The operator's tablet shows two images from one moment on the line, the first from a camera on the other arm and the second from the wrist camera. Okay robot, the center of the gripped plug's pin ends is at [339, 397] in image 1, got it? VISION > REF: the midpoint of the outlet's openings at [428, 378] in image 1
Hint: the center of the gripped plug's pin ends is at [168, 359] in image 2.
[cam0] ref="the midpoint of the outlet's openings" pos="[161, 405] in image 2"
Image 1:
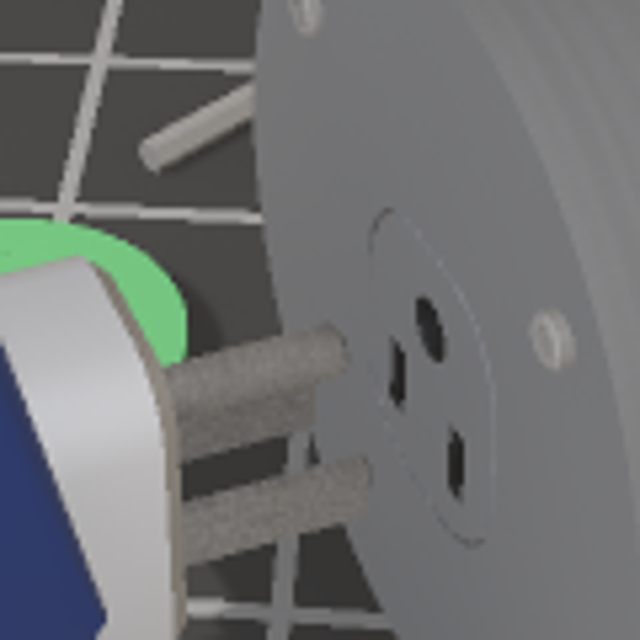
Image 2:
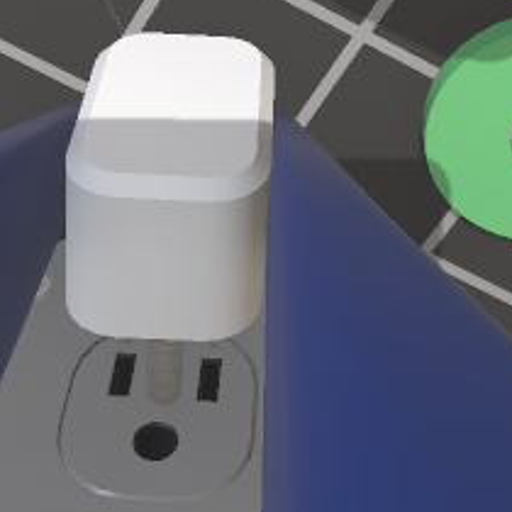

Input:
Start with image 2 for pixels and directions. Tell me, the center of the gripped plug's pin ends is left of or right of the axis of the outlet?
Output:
right
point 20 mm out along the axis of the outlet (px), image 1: [222, 433]
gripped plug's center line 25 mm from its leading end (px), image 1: [77, 467]
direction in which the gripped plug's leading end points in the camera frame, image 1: [0.95, -0.23, 0.22]
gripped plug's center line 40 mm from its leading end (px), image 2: [177, 116]
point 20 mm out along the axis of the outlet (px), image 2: [165, 293]
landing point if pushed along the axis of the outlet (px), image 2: [167, 404]
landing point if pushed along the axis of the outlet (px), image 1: [424, 374]
